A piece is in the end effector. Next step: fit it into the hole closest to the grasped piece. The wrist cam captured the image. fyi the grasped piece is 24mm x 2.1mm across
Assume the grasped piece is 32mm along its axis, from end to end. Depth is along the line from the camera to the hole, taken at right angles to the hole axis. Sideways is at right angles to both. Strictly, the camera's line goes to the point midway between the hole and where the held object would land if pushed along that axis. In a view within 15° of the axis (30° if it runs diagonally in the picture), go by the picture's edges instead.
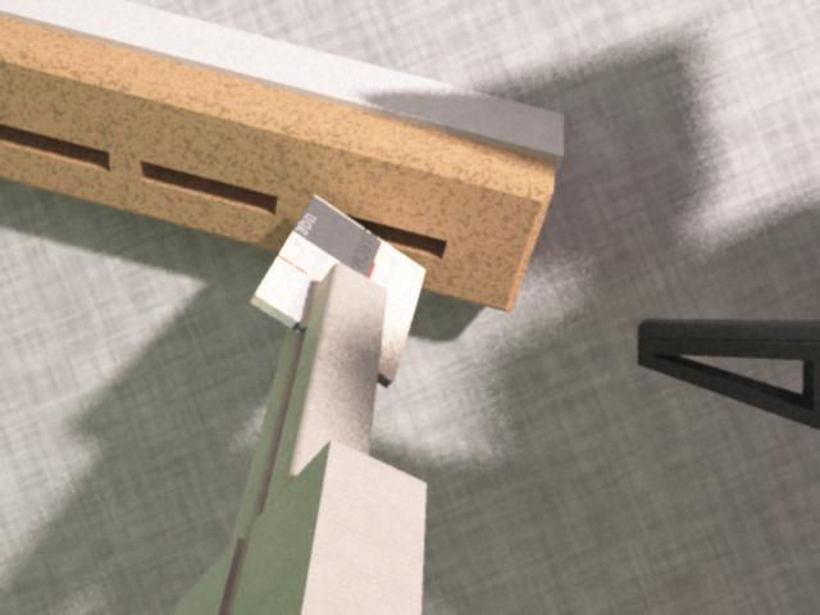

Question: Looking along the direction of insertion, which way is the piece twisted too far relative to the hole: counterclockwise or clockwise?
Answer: clockwise
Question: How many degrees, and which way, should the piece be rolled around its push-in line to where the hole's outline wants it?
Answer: 23° counterclockwise.
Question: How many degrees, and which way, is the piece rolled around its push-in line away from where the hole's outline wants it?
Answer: 23° clockwise.
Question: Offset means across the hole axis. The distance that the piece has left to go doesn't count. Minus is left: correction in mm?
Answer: 0.9 mm
